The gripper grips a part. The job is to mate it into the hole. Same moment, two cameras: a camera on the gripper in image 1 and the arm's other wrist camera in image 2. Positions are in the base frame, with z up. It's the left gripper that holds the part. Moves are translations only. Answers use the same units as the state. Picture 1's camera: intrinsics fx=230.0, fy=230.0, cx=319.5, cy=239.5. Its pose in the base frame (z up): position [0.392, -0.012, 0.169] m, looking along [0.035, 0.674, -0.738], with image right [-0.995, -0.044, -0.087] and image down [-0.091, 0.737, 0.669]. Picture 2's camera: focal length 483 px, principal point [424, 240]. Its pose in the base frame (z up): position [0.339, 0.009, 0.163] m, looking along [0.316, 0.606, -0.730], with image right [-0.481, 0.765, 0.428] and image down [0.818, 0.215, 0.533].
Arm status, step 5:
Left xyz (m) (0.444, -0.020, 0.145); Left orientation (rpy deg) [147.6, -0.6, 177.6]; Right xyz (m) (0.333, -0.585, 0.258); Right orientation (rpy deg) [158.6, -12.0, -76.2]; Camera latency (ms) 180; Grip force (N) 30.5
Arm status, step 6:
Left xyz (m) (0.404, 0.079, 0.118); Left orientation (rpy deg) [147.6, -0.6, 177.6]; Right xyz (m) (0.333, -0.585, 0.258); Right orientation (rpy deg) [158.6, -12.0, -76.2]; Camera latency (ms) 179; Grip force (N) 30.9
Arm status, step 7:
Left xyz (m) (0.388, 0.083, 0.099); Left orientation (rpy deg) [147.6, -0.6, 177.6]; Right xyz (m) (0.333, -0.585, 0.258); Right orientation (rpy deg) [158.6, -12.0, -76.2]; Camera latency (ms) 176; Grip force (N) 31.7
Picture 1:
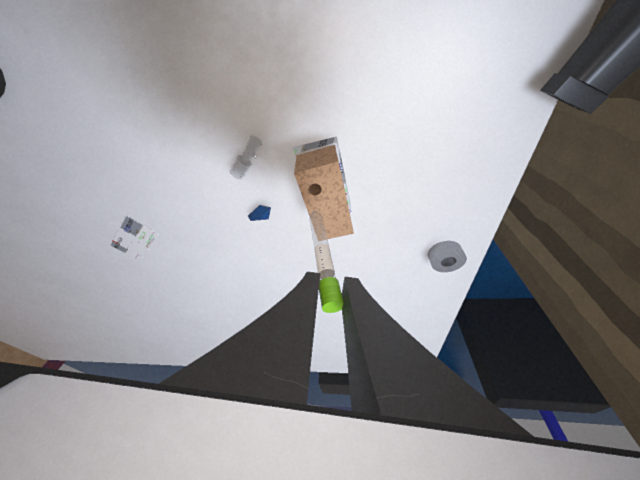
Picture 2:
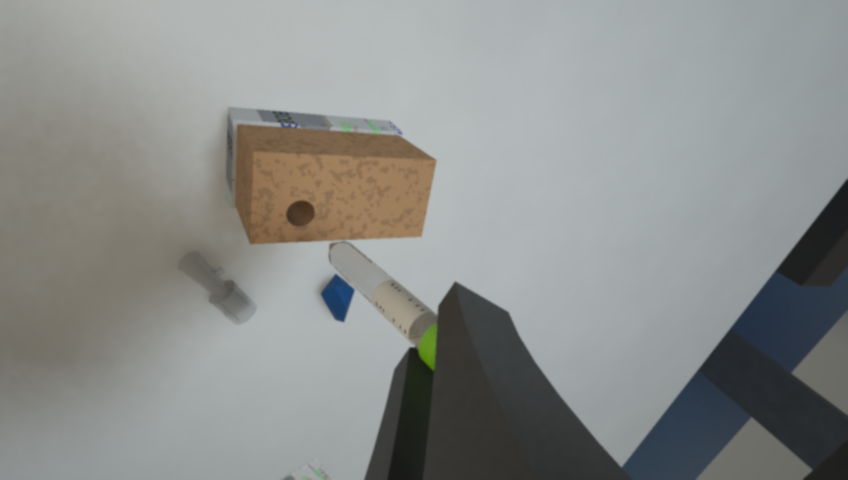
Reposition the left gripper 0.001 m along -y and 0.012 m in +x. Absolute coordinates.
(0.400, 0.082, 0.099)

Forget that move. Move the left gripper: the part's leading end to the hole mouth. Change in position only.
(0.002, -0.004, -0.022)
